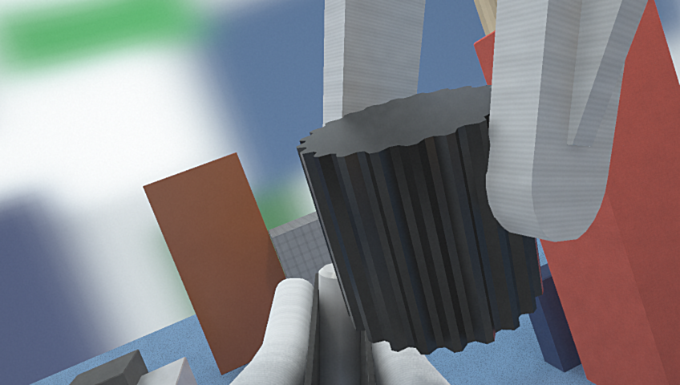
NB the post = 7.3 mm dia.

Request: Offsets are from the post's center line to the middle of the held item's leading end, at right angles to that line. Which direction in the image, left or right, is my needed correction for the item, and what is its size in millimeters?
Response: Left, 13.8 mm
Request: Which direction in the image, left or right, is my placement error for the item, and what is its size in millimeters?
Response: Right, 13.8 mm
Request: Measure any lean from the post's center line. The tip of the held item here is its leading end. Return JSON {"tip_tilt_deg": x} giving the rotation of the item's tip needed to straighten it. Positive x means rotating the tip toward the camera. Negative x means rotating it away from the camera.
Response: {"tip_tilt_deg": 13}
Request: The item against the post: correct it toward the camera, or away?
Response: away
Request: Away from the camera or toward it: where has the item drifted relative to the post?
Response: Toward it
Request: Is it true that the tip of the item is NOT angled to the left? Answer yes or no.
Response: yes
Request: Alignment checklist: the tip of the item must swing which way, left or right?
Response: left
